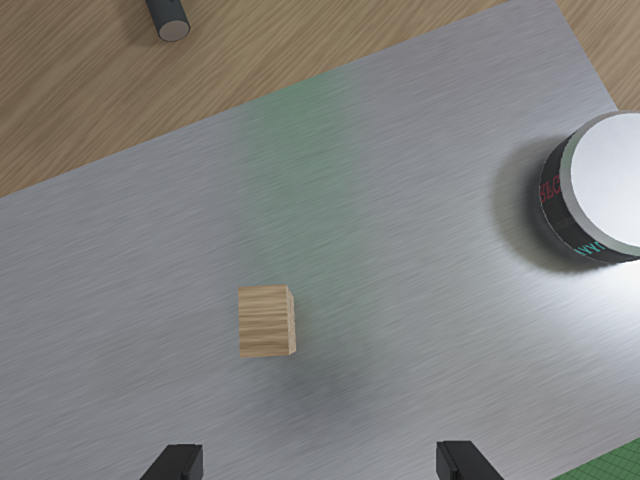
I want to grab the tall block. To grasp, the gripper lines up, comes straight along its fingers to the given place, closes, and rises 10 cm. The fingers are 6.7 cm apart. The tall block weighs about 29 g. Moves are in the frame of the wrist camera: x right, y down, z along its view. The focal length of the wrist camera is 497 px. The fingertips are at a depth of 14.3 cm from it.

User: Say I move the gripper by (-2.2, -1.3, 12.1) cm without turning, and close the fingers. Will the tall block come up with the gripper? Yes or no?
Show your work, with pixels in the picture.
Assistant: Open fingertips: (214, 333) and (340, 332)
Their height above the table: 2.7 cm
Way in: clear.
The fingers overlap it by 4.5 cm from their tips.
Width at the pads: 2.1 cm
Once gripped, the pads press on it head-on.
Weight: about 29 g
Center of mass: (270, 322)
The pads can hold that.
Answer: Yes

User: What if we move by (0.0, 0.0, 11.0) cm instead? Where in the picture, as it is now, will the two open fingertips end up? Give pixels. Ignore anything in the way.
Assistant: (254, 364) and (385, 362)

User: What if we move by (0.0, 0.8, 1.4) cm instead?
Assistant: (213, 464) and (425, 461)

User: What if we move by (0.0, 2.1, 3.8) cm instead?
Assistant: (227, 470) and (411, 468)

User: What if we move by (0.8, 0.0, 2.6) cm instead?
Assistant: (244, 426) and (441, 423)

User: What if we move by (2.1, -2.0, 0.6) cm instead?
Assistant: (277, 382) and (499, 380)

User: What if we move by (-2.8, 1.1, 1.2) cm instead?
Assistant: (122, 478) and (336, 475)

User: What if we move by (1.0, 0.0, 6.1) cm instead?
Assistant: (263, 394) and (426, 391)
